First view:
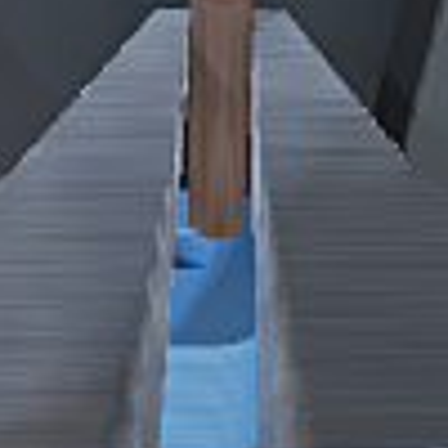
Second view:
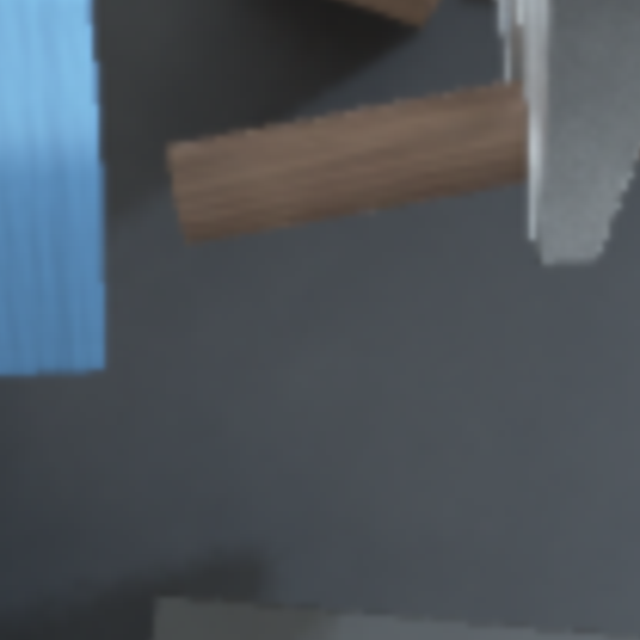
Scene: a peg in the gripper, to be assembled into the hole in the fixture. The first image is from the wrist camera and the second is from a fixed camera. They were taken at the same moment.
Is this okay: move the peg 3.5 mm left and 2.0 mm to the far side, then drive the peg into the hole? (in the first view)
Not yet. Tilt the peg's tail end 11° to the far side, pivoting on its leading end. Then make that move, and slide it straight in.
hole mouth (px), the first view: (188, 248)
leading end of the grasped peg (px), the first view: (216, 217)
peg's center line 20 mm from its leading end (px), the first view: (219, 93)
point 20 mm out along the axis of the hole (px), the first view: (191, 110)
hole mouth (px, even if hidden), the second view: (94, 180)
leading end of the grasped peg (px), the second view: (179, 195)
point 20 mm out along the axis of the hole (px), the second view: (369, 164)
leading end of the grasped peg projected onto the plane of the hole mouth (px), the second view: (96, 199)
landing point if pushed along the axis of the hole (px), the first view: (214, 257)
